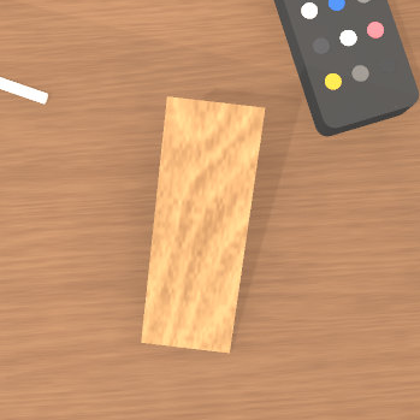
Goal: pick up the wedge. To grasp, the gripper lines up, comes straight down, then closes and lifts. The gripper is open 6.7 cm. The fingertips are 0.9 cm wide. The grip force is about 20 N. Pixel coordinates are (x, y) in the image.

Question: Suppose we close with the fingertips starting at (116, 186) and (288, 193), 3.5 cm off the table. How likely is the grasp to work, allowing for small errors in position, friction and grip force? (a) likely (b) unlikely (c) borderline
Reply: c
